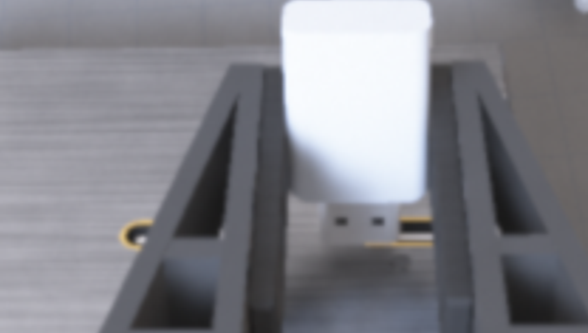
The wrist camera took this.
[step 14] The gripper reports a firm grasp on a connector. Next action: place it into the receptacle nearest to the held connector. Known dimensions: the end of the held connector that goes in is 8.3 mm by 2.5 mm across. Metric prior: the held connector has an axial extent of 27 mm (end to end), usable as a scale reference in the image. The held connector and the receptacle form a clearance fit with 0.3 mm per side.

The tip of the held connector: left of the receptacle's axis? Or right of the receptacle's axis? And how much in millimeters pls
left, 4.2 mm
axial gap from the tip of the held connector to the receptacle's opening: 1.6 mm
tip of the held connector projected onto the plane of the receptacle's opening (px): (359, 248)
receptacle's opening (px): (400, 231)
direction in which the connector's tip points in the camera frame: [0.02, 0.86, 0.50]

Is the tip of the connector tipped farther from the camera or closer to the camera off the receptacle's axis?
closer
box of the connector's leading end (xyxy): [319, 228, 400, 246]
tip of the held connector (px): (359, 237)

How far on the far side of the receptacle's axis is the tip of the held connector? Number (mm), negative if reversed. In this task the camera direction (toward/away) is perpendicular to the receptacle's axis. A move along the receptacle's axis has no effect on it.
-2.3
